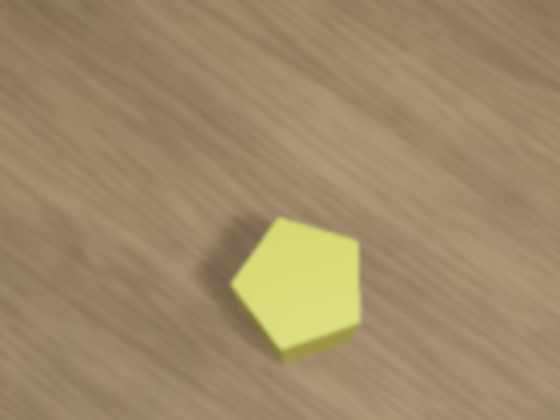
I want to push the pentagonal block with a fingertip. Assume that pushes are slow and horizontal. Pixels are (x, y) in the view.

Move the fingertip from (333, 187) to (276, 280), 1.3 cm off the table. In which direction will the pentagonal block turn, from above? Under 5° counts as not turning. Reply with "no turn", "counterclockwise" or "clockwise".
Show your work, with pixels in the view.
In the view, it goes mostly down.
The center of mass is at (301, 295).
The push's line passes left of the center of mass.
Pushing down, left of the center of mass, turns it counterclockwise.
Answer: counterclockwise
